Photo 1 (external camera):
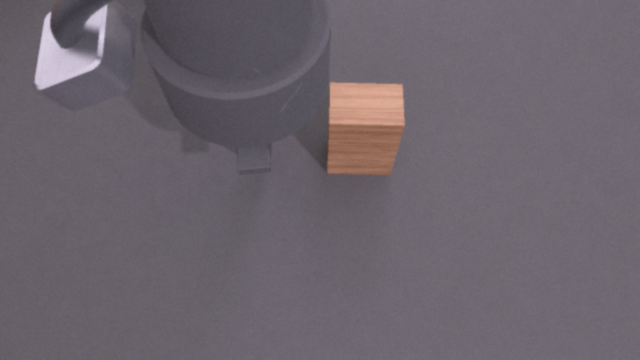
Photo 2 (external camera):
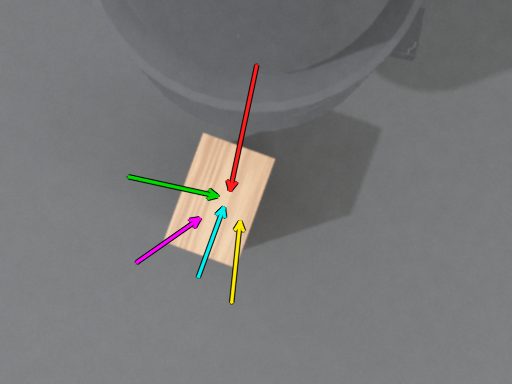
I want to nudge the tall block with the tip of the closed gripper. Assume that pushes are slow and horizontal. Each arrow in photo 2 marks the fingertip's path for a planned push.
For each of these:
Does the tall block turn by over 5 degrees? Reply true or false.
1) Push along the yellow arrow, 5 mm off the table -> true
